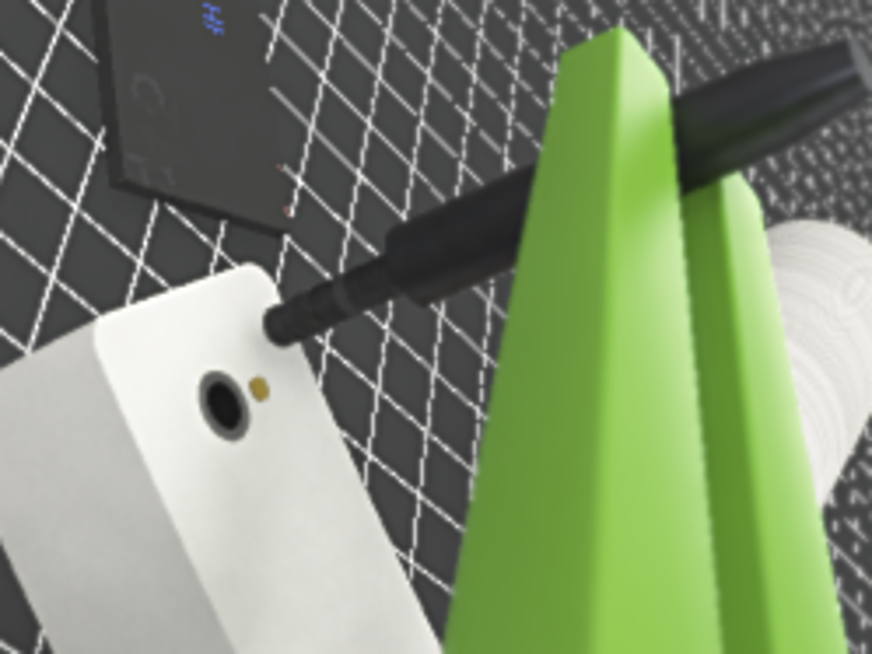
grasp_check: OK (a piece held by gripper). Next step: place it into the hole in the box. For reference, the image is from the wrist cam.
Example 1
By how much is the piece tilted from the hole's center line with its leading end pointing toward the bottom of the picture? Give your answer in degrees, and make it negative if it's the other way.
0
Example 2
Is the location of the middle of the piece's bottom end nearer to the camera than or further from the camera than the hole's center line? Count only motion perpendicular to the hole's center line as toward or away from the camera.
further
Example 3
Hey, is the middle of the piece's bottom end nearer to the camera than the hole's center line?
no
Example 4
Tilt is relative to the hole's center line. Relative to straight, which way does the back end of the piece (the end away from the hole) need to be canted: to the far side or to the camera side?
Camera side
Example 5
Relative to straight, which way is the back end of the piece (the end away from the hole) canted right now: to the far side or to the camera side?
Far side
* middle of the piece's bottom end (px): (272, 330)
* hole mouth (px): (223, 405)
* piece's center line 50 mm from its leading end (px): (841, 74)
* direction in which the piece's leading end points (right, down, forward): [-0.87, 0.35, 0.33]
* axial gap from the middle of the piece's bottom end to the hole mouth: 1.5 mm
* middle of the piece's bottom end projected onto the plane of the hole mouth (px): (258, 336)
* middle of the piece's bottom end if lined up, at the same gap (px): (237, 399)
